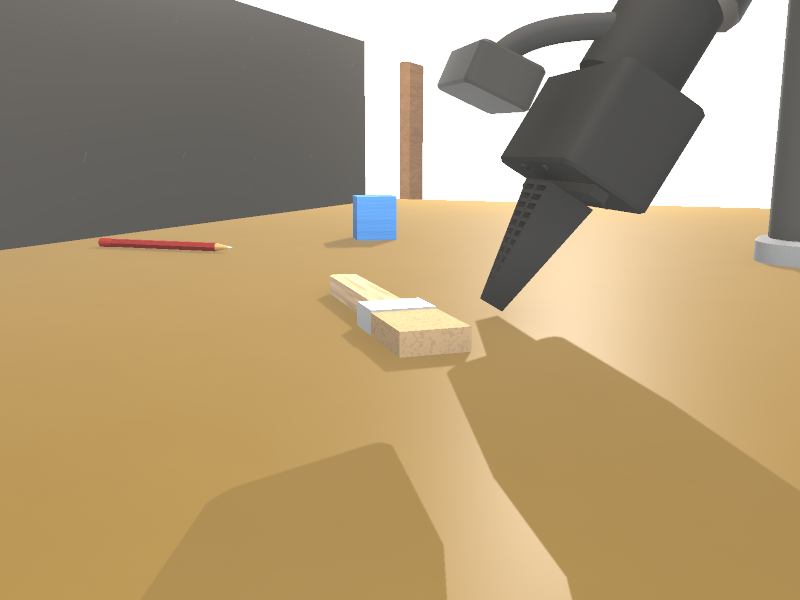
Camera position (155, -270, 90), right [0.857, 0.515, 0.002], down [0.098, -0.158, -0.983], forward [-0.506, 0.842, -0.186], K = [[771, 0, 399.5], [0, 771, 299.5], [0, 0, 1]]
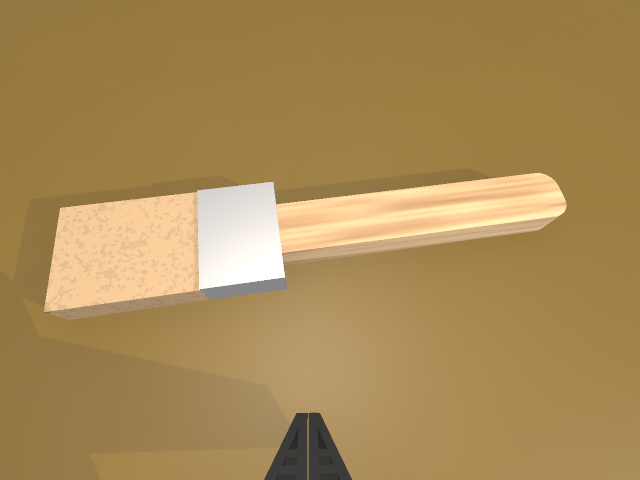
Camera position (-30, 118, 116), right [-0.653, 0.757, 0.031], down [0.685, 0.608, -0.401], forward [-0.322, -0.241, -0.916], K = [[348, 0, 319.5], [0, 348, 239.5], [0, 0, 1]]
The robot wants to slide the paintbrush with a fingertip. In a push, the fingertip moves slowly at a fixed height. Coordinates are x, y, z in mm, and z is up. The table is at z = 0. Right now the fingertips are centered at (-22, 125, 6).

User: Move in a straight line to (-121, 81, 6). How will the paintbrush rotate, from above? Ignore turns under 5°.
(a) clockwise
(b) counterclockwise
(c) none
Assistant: b
